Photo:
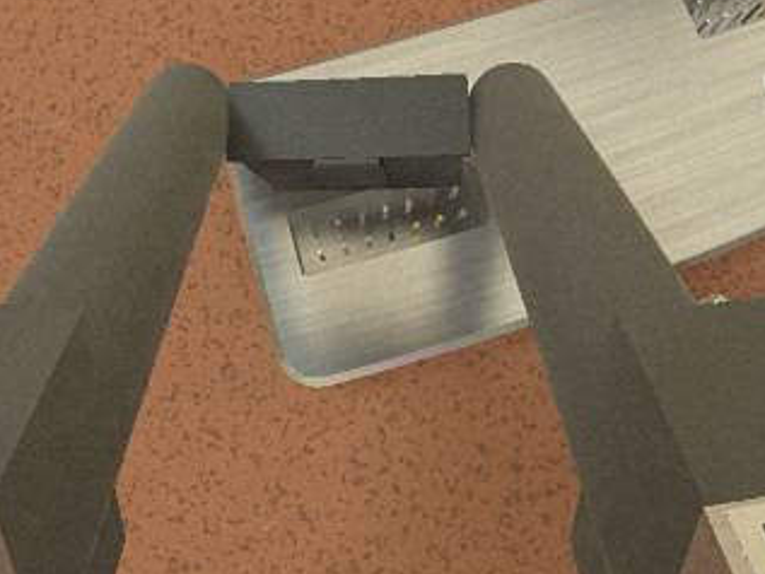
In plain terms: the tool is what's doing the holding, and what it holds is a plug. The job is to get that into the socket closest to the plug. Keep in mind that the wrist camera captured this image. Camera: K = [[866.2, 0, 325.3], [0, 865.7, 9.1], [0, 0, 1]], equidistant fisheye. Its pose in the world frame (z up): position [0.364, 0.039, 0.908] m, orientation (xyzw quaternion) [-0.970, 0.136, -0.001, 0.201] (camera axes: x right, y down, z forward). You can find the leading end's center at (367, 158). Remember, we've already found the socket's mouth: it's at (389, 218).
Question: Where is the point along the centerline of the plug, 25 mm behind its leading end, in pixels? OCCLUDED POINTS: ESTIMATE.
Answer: (348, 122)
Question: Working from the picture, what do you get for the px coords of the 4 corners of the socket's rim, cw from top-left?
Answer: (285, 213), (472, 159), (492, 222), (302, 278)
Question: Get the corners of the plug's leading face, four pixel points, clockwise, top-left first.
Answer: (274, 129), (463, 123), (465, 186), (272, 191)
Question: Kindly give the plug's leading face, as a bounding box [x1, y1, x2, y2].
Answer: [272, 123, 465, 191]
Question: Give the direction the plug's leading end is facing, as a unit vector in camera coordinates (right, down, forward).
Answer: [0.16, 0.37, 0.92]
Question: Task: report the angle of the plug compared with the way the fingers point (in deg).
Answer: 36°
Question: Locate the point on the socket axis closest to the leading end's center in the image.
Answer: (389, 217)
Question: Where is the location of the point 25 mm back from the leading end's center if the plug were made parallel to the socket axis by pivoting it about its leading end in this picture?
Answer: (366, 117)
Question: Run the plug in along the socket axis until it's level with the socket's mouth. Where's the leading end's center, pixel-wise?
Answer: (367, 160)
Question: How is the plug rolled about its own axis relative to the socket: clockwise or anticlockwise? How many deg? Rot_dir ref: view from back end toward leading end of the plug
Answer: clockwise, 16°
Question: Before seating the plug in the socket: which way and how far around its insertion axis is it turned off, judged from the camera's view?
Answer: clockwise 16°
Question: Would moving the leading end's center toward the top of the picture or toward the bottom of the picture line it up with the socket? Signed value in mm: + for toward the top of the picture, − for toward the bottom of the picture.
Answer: -10
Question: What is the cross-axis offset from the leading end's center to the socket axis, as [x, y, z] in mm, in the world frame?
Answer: [0.7, -10.7, 0.0]
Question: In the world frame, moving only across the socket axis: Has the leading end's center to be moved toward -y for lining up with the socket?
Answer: yes
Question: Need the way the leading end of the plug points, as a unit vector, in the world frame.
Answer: [0.10, -0.01, -0.99]
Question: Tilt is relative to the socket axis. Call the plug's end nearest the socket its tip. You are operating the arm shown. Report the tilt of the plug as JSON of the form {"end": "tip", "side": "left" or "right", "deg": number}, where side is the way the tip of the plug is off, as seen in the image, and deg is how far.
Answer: {"end": "tip", "side": "right", "deg": 6}
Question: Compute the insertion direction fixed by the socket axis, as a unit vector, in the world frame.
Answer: [0.00, 0.00, -1.00]
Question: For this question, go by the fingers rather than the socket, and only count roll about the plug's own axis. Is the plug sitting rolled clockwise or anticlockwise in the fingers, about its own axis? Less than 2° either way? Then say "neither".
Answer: neither
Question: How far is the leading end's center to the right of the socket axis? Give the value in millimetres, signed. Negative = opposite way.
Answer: -3
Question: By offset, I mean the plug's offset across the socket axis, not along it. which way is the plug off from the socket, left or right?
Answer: left
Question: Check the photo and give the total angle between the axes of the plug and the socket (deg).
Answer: 6°
